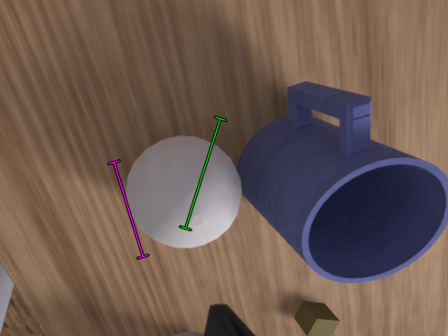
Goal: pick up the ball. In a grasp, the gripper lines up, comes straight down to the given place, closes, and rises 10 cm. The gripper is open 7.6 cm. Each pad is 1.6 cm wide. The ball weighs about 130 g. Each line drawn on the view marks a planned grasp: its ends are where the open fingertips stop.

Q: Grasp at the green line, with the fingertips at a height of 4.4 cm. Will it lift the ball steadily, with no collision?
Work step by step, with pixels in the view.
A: Open fingertips: [185, 228] and [220, 118]
Way in: a finger hits the ball at [182, 245].
Answer: No.
